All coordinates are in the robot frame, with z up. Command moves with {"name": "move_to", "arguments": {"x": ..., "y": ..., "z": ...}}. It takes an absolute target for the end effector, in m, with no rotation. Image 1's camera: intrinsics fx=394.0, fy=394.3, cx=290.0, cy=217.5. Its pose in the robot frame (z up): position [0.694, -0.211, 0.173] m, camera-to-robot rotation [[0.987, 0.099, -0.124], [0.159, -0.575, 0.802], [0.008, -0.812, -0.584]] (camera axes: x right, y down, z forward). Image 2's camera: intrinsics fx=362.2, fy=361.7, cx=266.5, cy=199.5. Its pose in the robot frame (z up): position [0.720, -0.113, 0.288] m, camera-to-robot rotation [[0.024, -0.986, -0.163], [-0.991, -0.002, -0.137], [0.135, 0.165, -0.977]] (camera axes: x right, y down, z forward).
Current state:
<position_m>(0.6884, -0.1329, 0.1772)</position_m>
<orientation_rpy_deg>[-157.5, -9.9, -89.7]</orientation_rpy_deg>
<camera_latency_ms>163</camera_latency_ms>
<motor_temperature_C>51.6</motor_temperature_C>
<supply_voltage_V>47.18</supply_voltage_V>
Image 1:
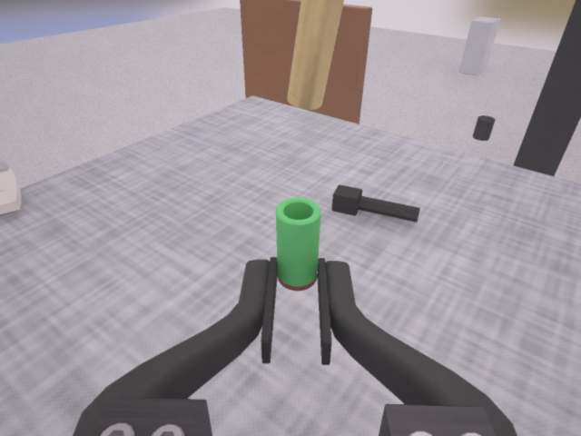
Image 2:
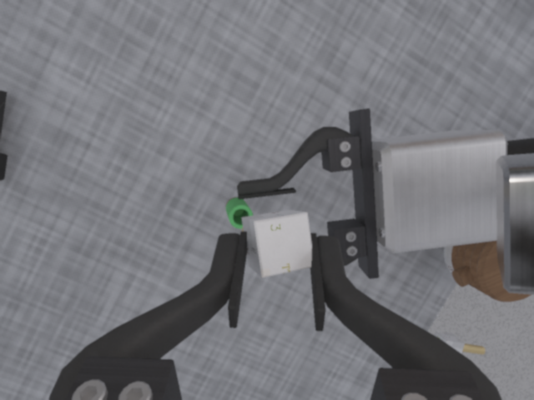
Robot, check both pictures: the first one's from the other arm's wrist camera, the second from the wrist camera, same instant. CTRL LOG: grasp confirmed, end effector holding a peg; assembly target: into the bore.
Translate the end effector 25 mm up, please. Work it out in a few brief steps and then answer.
Now at (0.6884, -0.1329, 0.1772)
Move by (0.0000, 0.0000, 0.0250)
x: 0.6884 + 0.0000 = 0.6884
y: -0.1329 + 0.0000 = -0.1329
z: 0.1772 + 0.0250 = 0.2022
So: {"name": "move_to", "arguments": {"x": 0.6884, "y": -0.1329, "z": 0.2022}}

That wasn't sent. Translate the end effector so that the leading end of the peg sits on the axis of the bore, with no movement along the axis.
{"name": "move_to", "arguments": {"x": 0.6873, "y": -0.1320, "z": 0.1772}}
